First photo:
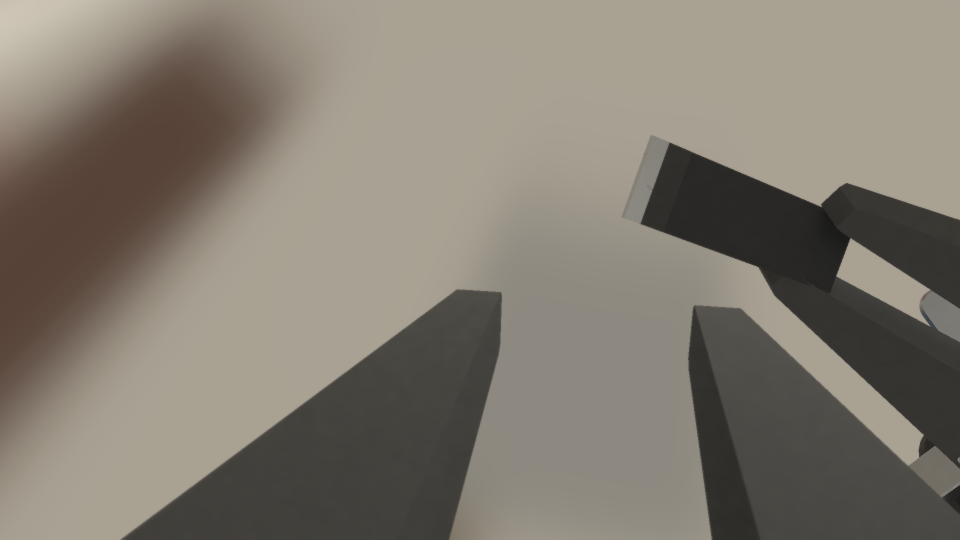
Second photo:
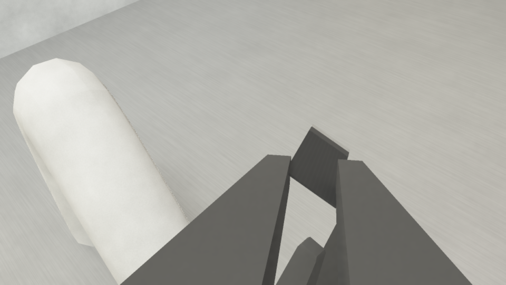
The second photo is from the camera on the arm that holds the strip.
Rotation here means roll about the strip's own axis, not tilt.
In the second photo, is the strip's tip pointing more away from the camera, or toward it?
Away
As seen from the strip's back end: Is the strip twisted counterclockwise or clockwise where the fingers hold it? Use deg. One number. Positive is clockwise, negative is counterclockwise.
31
